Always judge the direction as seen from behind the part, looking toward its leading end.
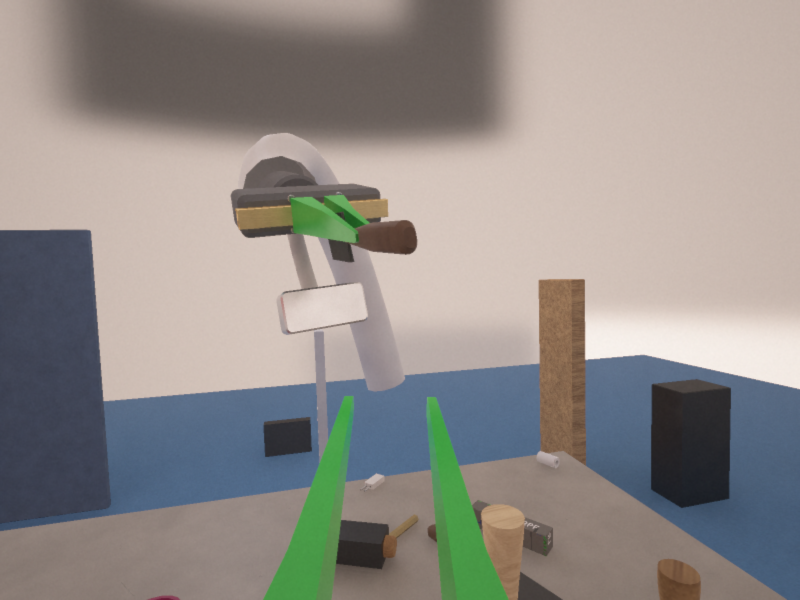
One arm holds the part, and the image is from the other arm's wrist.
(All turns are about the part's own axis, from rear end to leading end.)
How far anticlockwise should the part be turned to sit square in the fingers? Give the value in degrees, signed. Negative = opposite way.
6.3
